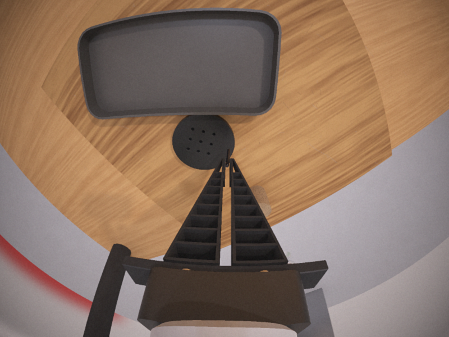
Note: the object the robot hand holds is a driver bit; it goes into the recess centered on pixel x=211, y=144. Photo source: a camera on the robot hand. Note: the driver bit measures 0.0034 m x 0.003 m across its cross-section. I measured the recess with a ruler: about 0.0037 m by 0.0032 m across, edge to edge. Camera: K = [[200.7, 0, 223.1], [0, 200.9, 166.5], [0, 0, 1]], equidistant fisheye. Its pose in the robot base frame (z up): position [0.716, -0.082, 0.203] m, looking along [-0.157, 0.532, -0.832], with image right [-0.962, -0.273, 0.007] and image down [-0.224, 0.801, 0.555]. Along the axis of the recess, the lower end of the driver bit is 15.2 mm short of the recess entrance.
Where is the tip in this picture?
(228, 150)
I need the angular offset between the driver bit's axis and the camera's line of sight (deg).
28°
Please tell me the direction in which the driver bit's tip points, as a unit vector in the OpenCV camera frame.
[0.07, -0.54, 0.84]
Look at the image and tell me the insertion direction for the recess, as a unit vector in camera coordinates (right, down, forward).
[-0.01, -0.55, 0.83]
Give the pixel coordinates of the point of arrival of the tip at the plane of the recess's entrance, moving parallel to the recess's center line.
(228, 143)
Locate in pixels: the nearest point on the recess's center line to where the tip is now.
(210, 151)
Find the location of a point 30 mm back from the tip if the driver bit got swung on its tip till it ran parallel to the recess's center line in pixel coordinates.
(229, 166)
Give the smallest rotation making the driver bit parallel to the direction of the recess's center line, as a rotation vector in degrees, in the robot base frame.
[0, -5, 0]
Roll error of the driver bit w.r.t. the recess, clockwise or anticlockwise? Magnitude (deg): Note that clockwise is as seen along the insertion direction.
Hard to tell from this view: probably between 40° clockwise and 44° anticlockwise. A closer look or another angle would help.
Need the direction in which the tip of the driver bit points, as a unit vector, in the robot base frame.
[-0.08, 0.00, -1.00]
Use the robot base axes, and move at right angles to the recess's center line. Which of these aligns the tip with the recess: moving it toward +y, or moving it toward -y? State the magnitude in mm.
+y, 6 mm
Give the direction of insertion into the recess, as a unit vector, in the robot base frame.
[0.00, 0.00, -1.00]
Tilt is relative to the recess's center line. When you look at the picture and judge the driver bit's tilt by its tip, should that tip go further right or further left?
The tip should go further left.
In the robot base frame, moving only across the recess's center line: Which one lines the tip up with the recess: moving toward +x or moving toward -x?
+x
